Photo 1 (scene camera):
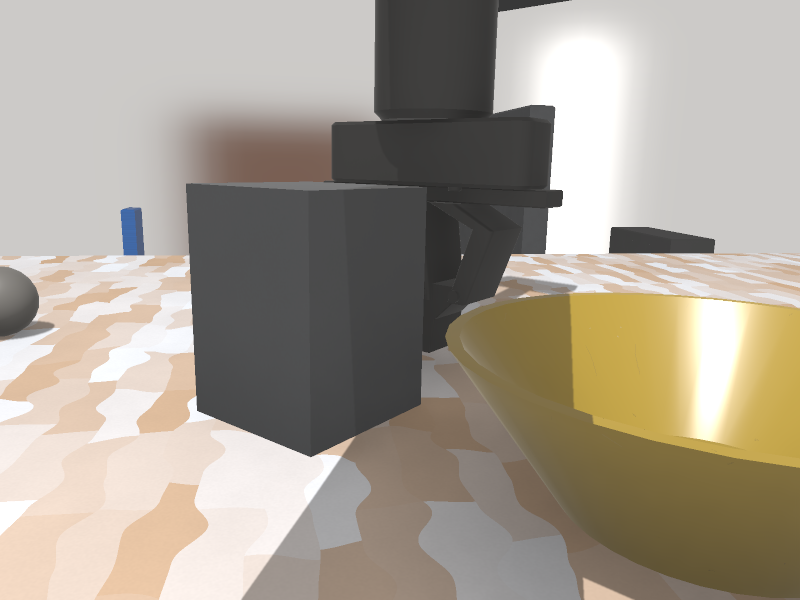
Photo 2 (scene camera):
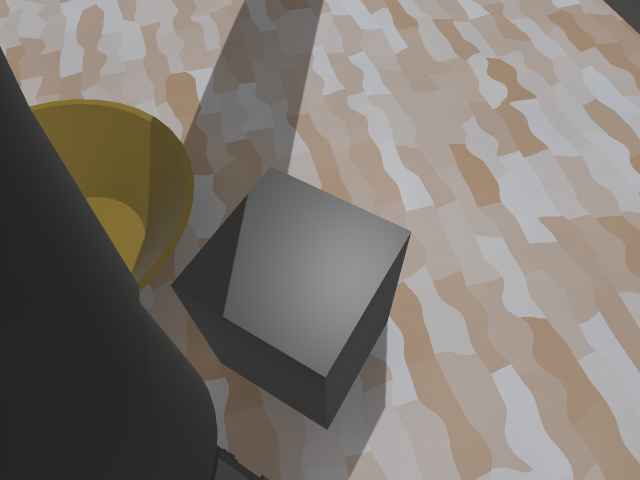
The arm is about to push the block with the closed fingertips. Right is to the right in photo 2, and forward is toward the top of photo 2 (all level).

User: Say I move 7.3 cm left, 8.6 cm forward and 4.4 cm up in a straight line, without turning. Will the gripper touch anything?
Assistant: Yes.
